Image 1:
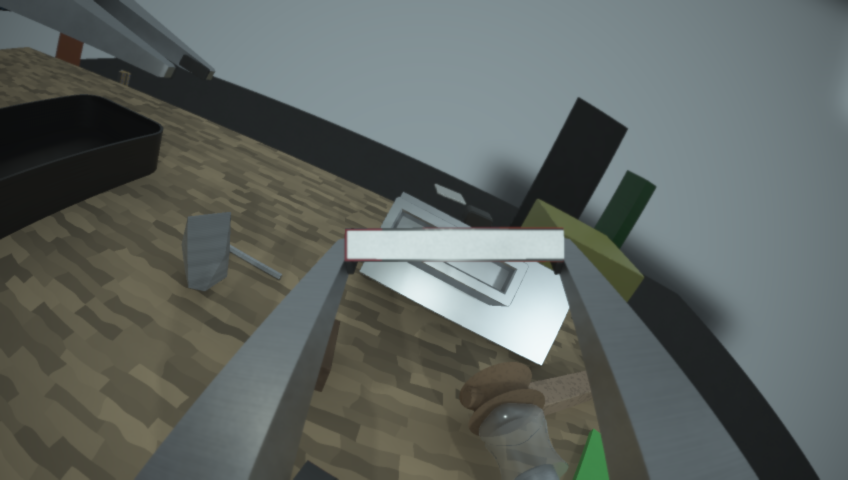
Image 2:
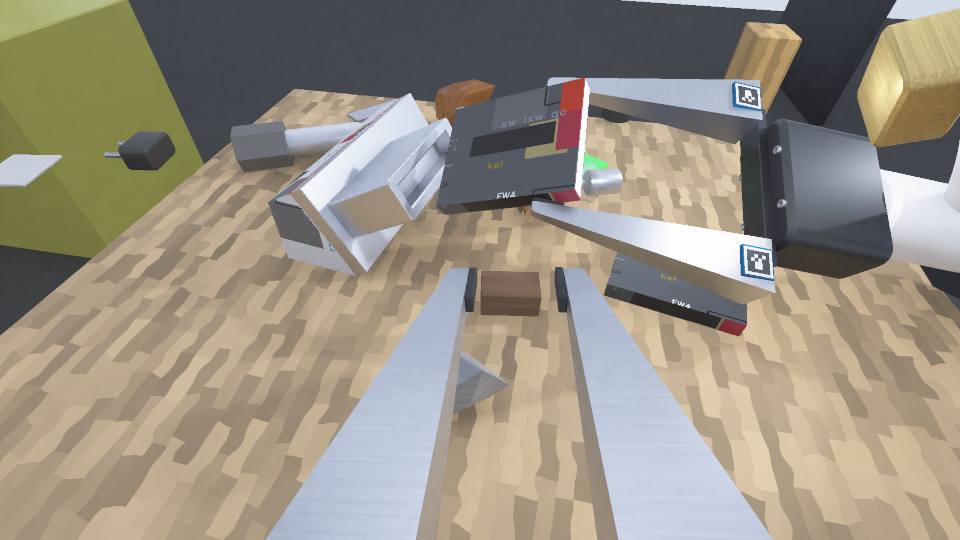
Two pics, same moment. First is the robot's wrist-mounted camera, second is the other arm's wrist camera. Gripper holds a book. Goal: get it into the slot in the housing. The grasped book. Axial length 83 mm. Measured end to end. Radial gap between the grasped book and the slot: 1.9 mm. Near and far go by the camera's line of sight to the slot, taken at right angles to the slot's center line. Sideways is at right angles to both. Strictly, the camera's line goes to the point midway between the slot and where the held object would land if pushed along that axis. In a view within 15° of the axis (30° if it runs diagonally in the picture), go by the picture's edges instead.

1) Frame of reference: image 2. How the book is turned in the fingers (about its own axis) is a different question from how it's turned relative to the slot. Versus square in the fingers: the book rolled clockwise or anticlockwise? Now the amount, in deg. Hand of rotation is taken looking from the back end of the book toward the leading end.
0.0°

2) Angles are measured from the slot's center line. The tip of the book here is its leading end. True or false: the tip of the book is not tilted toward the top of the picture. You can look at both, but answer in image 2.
False

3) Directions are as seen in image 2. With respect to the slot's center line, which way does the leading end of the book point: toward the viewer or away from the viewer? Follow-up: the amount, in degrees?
1.0° toward

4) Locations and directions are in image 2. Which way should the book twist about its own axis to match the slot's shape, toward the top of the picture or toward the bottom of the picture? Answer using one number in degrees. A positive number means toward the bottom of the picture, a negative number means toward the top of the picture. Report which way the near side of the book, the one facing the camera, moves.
-27.6

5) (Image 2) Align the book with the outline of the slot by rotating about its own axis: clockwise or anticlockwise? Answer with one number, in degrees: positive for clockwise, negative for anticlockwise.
27.6

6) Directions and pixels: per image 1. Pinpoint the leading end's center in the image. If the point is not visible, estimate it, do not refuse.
[454, 249]

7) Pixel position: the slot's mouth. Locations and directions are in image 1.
[453, 251]

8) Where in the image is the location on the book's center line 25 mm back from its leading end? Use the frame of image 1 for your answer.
[454, 248]

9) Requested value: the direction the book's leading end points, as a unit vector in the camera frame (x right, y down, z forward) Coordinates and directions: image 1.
[0.08, 0.05, 1.00]

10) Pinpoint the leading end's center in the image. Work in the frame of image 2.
[450, 160]

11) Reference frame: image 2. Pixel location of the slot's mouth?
[431, 164]

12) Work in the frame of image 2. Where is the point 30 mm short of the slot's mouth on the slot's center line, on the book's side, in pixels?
[469, 150]

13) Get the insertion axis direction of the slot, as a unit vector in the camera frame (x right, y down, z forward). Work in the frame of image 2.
[-0.83, 0.16, 0.54]

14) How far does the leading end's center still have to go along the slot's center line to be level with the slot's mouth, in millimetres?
14.8 mm

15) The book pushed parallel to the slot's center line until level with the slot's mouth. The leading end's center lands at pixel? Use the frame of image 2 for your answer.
[432, 167]

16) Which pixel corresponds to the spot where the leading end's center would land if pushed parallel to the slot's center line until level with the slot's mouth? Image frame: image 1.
[451, 253]
